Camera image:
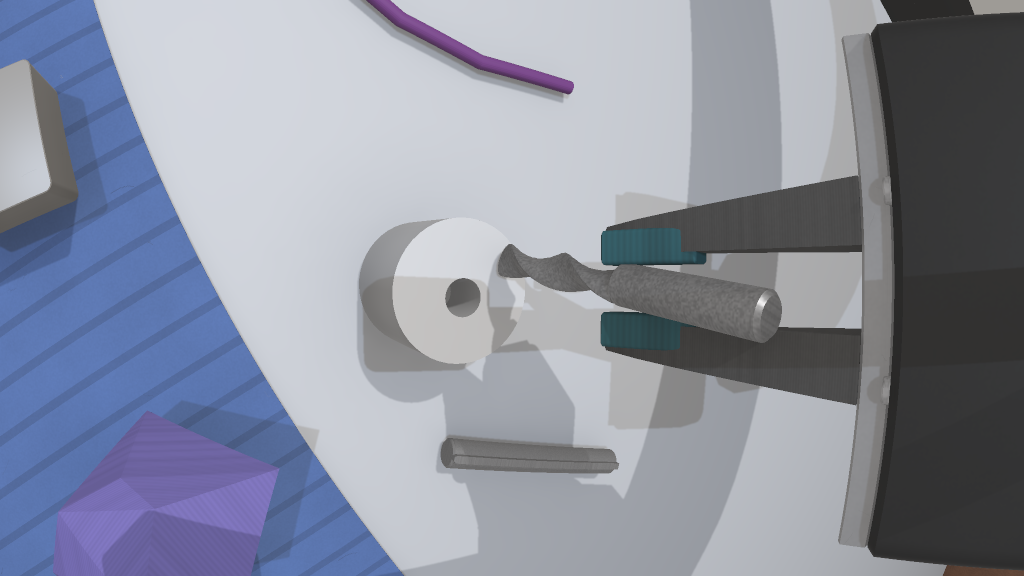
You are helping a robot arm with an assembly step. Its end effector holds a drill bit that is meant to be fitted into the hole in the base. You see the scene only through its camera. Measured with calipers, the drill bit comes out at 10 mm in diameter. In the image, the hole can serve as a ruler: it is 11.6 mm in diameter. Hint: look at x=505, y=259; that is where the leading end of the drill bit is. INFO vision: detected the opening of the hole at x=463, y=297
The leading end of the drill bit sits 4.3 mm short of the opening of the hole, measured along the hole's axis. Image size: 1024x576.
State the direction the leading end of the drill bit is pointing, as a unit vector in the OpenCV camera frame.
[-0.56, -0.15, 0.82]

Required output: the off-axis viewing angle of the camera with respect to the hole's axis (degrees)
26.0

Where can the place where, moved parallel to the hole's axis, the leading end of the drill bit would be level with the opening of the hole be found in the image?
x=498, y=259

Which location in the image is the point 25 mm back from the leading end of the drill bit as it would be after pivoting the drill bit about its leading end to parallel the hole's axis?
x=554, y=262

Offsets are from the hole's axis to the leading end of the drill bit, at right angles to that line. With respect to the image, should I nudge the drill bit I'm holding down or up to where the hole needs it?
down

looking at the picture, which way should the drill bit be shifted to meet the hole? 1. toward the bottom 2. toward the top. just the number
1

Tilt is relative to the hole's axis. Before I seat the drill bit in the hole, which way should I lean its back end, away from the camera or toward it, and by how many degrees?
Toward the camera, by 4.1 degrees.

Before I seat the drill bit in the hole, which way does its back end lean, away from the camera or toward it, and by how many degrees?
Away from the camera, by 4.1 degrees.

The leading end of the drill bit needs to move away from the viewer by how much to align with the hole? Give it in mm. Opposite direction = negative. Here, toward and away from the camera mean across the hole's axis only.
-10

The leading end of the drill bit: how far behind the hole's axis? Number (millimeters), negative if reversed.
10

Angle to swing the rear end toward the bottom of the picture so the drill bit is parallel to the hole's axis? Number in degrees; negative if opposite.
-4.5

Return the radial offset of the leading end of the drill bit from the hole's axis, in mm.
16
